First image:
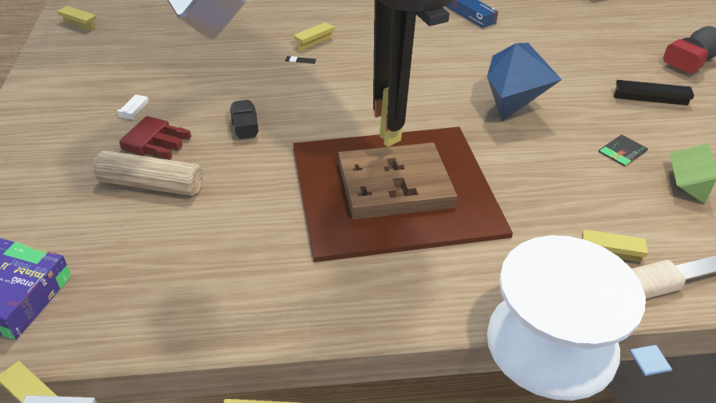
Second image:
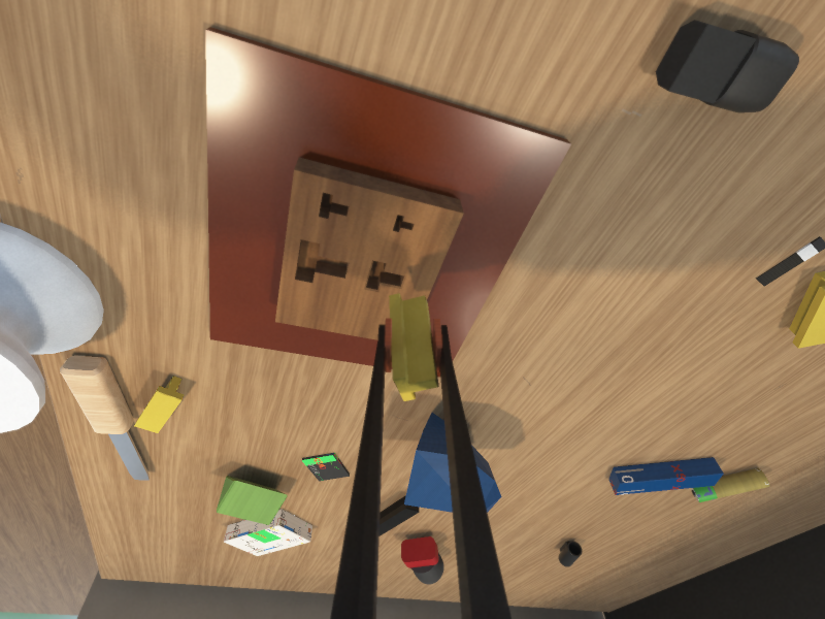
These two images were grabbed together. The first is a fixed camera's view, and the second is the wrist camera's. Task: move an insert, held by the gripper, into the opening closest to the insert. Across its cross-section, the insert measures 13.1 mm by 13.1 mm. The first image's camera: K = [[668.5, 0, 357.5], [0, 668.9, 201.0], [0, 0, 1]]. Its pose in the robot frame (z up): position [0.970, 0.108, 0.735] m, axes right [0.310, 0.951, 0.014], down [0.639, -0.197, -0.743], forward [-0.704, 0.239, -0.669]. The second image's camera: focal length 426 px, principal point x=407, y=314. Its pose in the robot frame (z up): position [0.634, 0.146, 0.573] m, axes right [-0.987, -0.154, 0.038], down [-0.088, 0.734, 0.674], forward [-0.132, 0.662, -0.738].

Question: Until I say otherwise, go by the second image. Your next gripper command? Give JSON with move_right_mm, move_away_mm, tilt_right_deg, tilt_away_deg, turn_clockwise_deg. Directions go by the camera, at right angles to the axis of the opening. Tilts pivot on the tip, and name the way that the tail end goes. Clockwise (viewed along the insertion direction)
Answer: {"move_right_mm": -9.1, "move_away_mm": -0.4, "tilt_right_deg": -1, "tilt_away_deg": -3, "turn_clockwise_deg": 32}
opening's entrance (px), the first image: x=392, y=163
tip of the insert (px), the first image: x=388, y=139
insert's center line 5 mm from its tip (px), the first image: x=388, y=134
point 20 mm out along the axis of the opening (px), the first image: x=394, y=141
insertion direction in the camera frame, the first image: [-0.01, 0.74, 0.67]
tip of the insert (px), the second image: x=410, y=302
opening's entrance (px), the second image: x=386, y=278
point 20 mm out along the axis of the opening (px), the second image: x=386, y=311
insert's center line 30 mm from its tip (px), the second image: x=415, y=364
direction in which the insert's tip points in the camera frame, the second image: [-0.06, -0.71, 0.70]
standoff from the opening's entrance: 15.0 mm
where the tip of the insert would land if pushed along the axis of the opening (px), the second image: x=408, y=279
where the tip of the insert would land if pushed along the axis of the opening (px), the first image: x=387, y=156
